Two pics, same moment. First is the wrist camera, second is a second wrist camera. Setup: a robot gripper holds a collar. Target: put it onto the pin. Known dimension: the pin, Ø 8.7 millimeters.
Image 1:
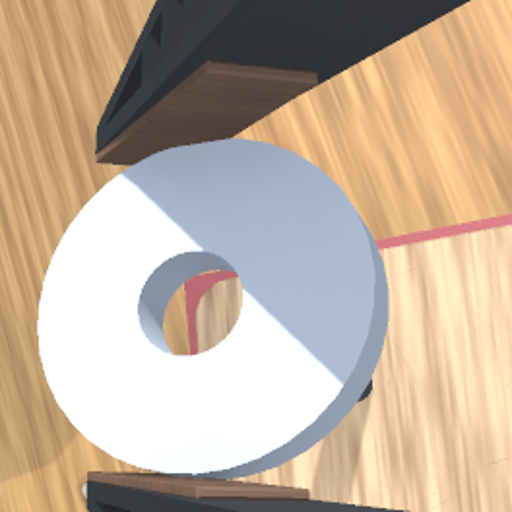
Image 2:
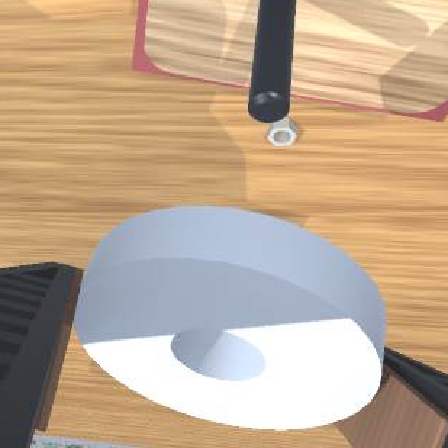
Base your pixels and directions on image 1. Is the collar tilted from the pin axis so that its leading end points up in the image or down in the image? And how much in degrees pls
down, 7°
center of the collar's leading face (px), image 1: [212, 319]
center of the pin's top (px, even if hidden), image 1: [295, 369]
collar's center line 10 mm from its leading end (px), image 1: [189, 303]
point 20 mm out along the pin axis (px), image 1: [264, 361]
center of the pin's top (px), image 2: [268, 112]
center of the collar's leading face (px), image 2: [229, 306]
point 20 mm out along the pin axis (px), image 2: [262, 184]
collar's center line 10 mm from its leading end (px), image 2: [217, 355]
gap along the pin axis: 50.0 mm
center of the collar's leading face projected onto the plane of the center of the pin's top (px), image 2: [251, 104]
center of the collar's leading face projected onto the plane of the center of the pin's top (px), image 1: [301, 348]
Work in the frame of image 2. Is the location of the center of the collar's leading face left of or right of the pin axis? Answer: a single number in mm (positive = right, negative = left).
-3.7
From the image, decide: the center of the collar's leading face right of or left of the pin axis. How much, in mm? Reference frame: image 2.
left, 3.7 mm
